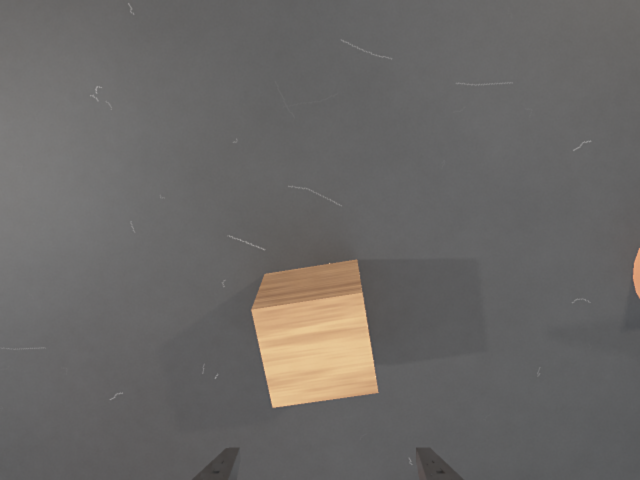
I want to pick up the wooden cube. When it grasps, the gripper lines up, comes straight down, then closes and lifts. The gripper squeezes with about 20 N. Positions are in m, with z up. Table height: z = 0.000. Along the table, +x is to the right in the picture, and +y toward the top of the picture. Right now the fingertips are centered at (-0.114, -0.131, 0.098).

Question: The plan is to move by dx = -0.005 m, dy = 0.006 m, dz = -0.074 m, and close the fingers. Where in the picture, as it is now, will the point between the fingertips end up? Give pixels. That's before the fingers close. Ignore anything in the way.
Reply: (316, 331)

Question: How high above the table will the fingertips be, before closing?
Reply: 0.025 m

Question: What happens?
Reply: It's held firmly, and lifts cleanly.
